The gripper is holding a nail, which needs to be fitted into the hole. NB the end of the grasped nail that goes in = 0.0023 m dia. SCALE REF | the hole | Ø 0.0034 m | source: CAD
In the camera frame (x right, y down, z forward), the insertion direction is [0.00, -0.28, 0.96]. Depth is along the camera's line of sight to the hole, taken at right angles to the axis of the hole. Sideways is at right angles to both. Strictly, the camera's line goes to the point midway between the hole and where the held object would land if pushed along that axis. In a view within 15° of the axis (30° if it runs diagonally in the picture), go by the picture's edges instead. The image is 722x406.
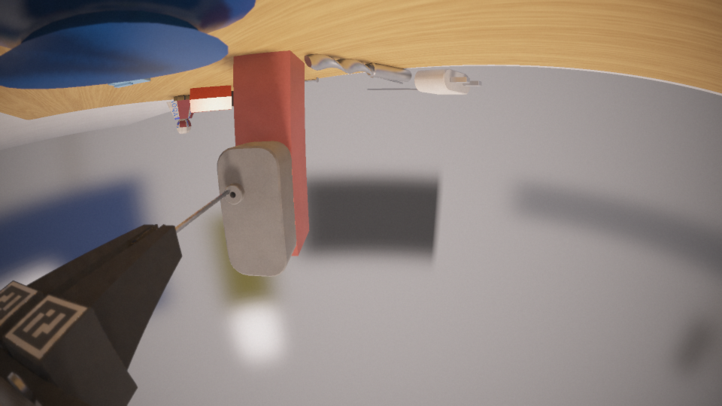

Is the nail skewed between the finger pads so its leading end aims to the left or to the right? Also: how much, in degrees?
2° right

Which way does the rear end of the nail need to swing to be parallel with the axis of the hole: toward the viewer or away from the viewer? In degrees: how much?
3° toward

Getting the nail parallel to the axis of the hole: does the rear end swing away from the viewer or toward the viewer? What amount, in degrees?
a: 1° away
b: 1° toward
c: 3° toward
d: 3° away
c
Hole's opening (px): [232, 194]
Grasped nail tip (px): [230, 190]
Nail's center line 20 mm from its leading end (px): [212, 203]
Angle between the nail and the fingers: 2°
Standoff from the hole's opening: 0.2 mm
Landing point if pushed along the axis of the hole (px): [230, 190]
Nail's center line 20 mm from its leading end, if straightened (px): [213, 200]
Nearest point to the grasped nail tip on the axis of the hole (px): [232, 194]
